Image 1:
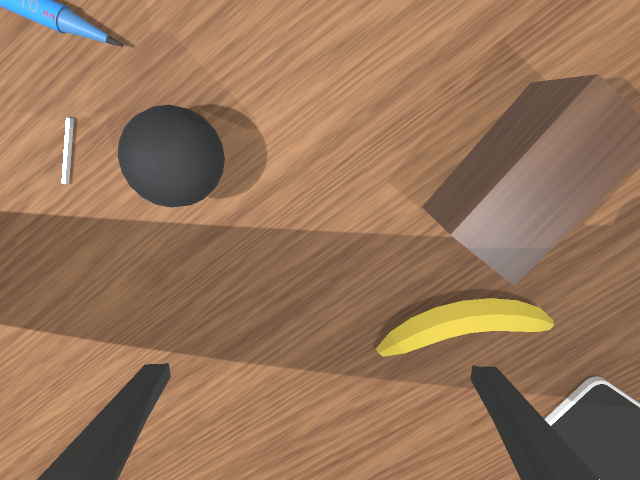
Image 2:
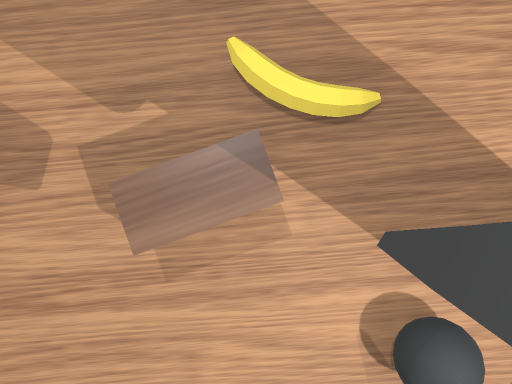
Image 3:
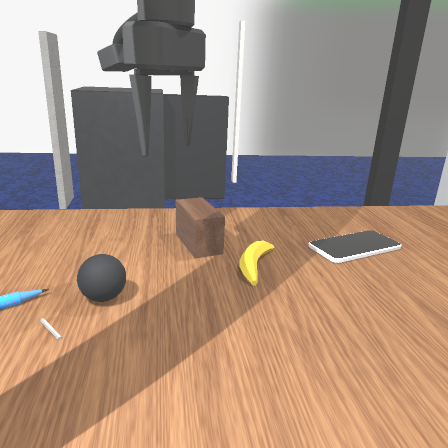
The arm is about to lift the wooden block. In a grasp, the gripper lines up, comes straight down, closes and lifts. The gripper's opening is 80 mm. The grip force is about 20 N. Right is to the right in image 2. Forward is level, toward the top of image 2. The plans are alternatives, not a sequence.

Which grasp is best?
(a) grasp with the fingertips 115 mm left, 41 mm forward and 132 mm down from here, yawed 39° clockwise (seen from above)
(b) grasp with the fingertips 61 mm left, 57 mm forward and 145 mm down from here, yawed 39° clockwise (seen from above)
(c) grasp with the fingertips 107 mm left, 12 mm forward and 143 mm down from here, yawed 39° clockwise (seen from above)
(a)

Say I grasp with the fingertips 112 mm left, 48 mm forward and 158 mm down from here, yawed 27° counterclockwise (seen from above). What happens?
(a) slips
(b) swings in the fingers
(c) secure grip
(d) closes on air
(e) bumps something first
e

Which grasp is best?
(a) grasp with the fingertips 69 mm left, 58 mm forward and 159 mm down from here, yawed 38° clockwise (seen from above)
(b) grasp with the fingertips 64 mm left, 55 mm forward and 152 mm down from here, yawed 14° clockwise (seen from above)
(a)

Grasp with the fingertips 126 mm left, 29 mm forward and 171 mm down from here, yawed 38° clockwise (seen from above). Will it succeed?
Yes

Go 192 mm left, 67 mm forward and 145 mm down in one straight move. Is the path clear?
No

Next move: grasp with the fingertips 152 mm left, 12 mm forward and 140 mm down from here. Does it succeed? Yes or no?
No

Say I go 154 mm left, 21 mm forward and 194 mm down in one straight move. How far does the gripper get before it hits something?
About 148 mm

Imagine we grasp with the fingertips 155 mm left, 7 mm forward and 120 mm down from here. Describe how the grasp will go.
It slips out as the fingers close.

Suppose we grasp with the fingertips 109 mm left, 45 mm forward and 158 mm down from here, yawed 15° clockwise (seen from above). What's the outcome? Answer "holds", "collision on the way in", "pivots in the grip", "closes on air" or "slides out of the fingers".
holds

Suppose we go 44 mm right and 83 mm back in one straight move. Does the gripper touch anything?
No

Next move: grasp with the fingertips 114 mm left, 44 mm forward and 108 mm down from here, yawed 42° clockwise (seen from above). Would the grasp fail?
Yes.

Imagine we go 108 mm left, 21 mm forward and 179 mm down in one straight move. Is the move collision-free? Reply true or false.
false

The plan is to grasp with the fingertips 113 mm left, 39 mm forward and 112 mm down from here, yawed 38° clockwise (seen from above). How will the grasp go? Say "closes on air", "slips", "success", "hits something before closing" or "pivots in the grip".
closes on air

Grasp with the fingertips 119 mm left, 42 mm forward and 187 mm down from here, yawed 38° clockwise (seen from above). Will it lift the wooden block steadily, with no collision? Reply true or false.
false
